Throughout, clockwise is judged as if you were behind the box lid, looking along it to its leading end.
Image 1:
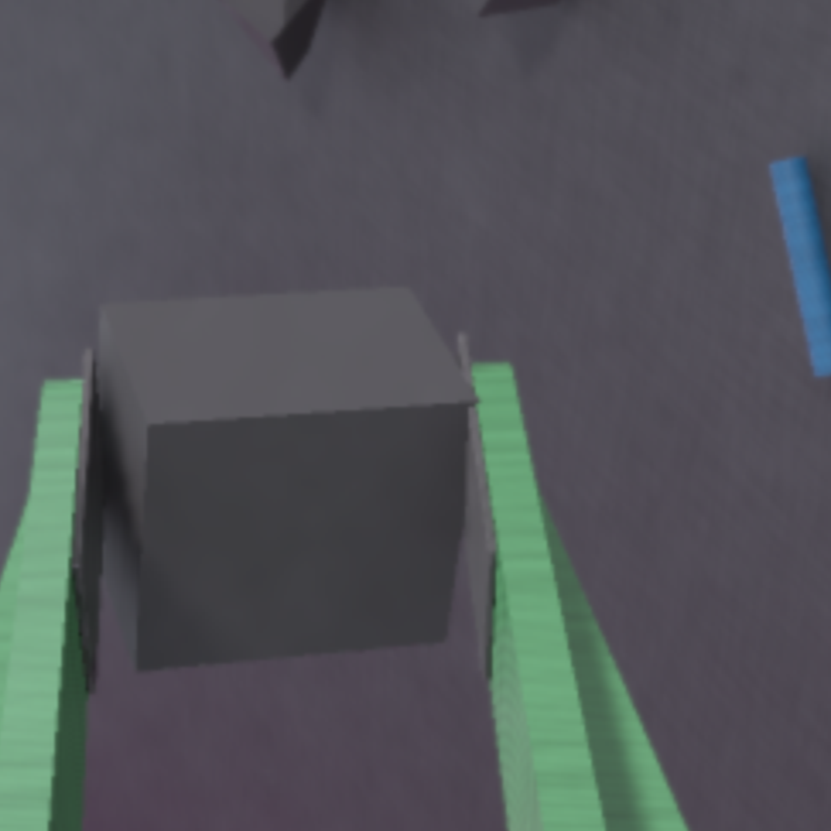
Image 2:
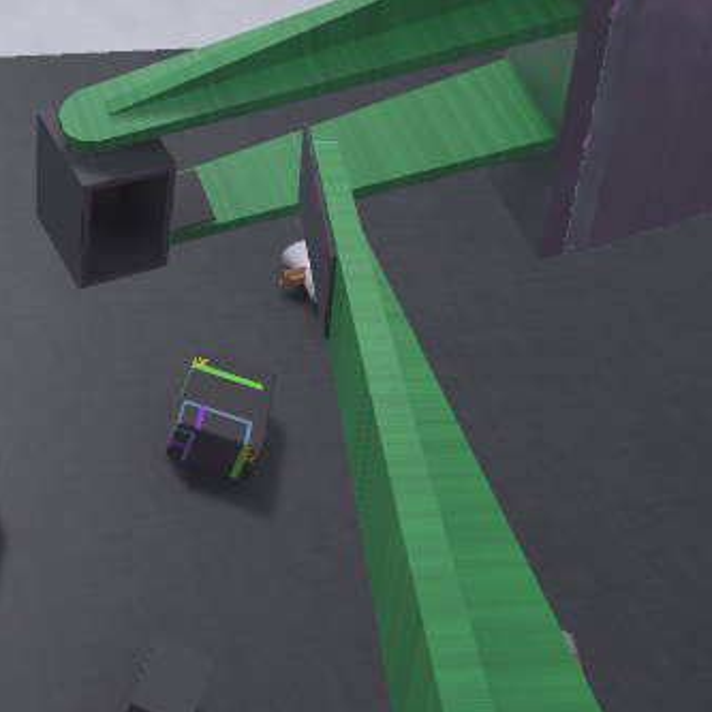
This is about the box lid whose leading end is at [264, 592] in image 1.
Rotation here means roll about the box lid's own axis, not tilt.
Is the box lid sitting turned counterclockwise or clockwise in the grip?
counterclockwise
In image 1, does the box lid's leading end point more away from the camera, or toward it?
away
